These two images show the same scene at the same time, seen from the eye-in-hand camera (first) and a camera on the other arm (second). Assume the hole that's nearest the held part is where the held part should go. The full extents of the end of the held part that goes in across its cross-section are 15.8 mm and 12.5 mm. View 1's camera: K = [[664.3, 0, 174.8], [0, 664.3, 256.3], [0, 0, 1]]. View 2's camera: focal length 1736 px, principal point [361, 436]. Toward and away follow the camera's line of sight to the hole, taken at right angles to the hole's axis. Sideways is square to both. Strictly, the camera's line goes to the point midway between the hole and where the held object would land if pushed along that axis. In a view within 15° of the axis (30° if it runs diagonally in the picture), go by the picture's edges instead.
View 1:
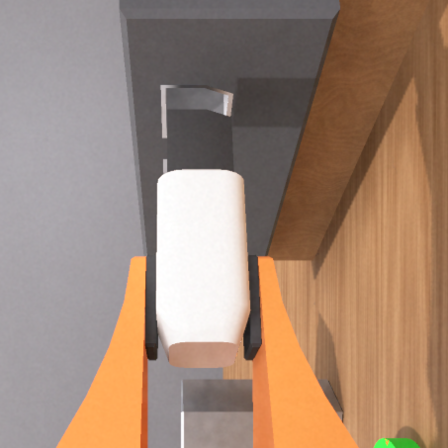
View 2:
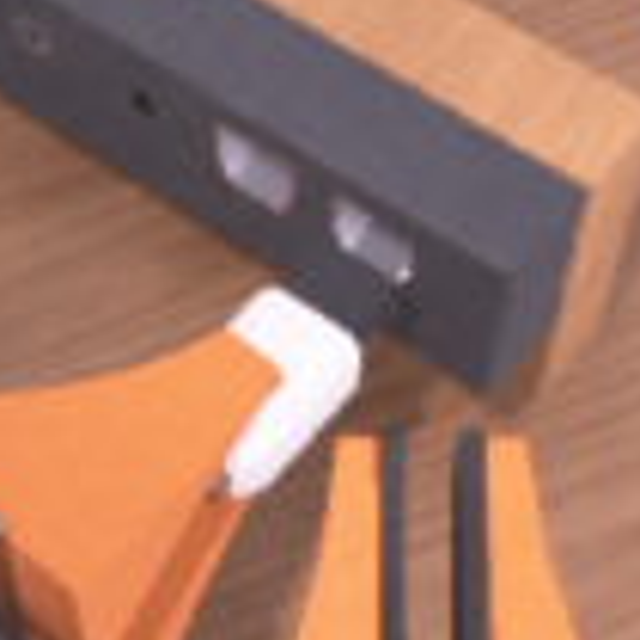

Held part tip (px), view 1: [198, 132]
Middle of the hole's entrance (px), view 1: [196, 112]
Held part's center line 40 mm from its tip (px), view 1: [201, 318]
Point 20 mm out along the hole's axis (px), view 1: [197, 194]
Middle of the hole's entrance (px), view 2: [372, 244]
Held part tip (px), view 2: [362, 281]
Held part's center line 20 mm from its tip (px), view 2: [293, 355]
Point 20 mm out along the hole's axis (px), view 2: [305, 316]
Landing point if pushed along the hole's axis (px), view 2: [387, 254]
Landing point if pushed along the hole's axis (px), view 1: [198, 102]

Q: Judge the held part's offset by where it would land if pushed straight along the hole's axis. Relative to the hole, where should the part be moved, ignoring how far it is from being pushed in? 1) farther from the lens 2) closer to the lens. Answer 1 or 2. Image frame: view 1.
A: 1
